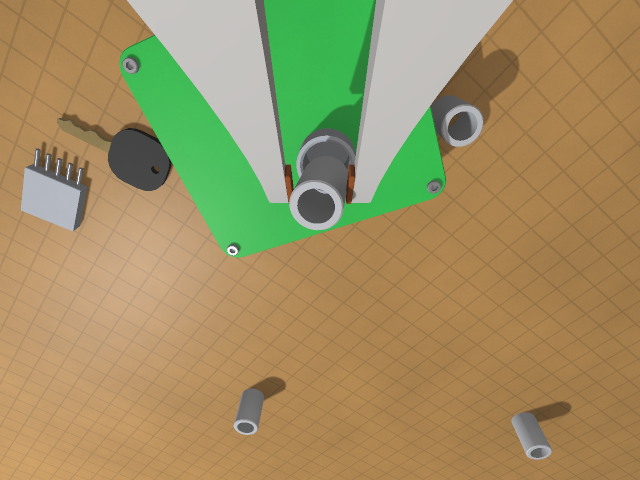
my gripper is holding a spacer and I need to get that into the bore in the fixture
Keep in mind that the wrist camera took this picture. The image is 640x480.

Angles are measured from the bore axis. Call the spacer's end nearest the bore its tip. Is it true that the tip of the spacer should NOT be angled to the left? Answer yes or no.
no

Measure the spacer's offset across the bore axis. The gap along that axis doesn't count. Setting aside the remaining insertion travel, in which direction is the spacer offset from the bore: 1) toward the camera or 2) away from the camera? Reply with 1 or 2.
2

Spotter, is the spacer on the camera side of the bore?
No
